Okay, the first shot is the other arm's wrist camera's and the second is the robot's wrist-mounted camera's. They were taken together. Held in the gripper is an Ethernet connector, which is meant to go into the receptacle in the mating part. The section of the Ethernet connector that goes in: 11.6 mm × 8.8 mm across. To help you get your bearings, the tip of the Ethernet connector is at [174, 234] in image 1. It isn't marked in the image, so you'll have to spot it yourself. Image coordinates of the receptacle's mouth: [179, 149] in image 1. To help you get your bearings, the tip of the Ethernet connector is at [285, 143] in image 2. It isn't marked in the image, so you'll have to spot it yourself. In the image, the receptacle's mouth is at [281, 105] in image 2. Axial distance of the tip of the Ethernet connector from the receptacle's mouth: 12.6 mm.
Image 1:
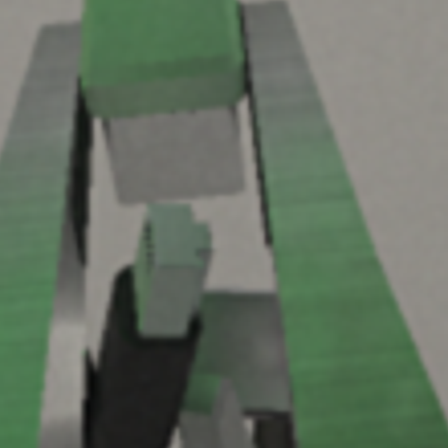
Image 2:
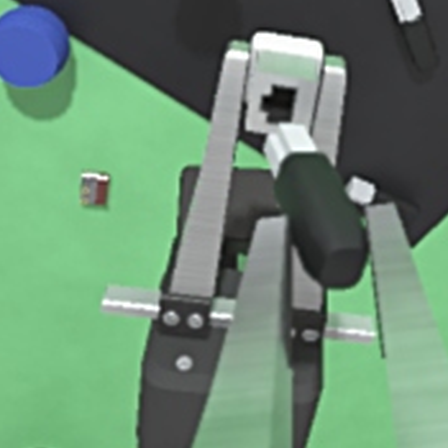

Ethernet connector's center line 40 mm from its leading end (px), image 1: [133, 403]
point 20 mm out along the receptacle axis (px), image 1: [193, 244]
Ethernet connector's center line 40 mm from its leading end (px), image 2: [331, 241]
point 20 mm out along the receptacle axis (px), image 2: [279, 143]
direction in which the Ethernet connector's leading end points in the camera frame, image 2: [-0.29, -0.51, 0.81]
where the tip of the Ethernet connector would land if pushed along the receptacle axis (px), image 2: [286, 119]
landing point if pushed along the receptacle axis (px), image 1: [164, 172]

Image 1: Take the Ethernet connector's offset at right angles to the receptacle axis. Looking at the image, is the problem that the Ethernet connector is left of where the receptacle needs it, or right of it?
It's left of it.

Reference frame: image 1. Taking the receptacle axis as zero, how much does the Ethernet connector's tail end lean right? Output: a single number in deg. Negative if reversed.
-16

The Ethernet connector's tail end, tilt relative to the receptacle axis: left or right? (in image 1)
left

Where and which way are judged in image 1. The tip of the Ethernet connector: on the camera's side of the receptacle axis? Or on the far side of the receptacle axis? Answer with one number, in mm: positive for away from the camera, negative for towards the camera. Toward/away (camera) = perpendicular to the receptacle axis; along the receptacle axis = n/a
-3.9

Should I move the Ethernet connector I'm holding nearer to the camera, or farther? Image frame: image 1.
I should move it farther.
